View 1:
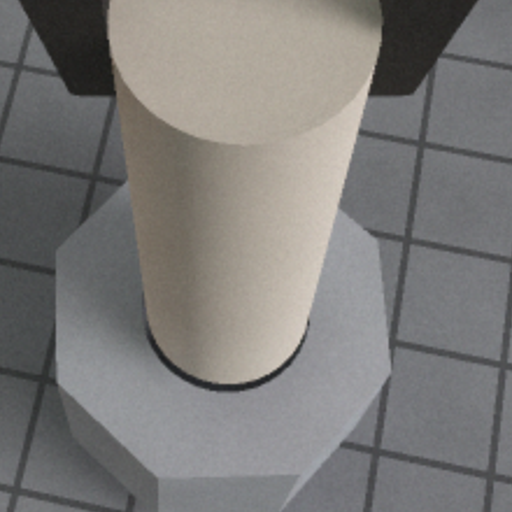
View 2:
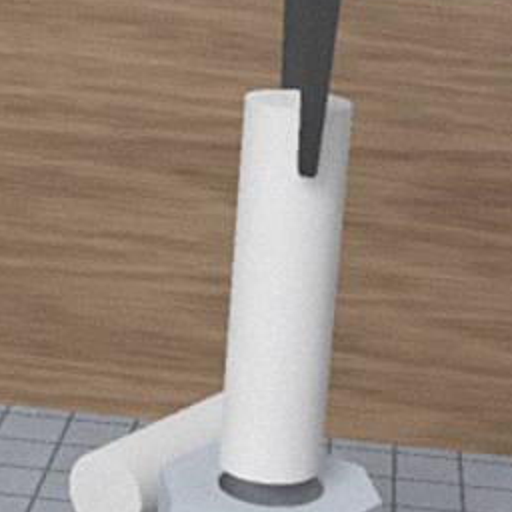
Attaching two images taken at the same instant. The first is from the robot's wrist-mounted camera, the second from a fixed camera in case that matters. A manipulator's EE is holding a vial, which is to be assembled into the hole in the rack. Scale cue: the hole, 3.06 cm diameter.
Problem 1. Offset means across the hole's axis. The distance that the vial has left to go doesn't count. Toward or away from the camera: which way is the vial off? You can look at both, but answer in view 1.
Toward the camera
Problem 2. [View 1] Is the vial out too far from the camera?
No
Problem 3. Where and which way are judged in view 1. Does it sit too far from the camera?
No.
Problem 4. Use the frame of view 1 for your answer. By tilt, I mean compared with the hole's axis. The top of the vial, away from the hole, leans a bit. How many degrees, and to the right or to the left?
2° to the left
